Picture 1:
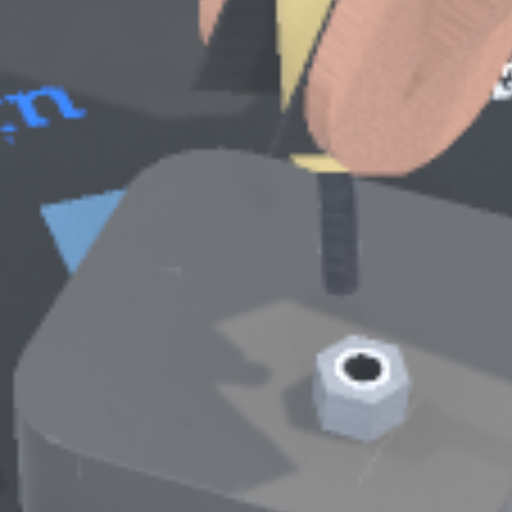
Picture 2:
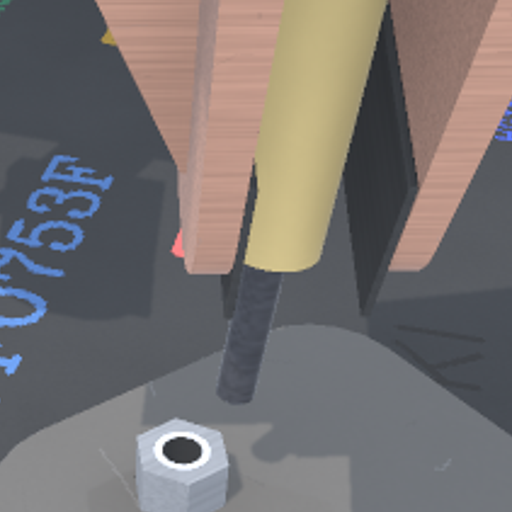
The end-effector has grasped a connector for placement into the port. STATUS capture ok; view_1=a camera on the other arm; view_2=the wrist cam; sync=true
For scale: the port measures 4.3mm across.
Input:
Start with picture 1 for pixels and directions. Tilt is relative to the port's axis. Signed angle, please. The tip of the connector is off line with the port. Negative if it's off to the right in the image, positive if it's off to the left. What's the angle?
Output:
-6°
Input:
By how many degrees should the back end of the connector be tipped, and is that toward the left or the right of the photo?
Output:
6°, toward the right.
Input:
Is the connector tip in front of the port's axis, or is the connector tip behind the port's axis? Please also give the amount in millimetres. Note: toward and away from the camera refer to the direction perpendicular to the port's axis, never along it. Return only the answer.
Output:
behind, 4 mm
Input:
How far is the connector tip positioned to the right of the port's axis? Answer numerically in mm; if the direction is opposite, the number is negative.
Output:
-3
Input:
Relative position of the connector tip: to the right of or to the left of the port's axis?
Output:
left
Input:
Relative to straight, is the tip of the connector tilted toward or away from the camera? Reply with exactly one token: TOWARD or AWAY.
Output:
TOWARD
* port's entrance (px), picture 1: (362, 368)
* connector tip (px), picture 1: (341, 288)
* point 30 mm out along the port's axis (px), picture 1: (386, 141)
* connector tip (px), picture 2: (233, 396)
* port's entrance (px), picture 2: (182, 450)
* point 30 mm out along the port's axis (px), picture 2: (199, 203)
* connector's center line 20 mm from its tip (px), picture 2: (273, 224)
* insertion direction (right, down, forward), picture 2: [-0.02, 0.75, 0.66]
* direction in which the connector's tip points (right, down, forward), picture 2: [-0.13, 0.78, 0.62]
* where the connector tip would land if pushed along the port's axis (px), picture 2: (228, 452)
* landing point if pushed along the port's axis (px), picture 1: (336, 341)
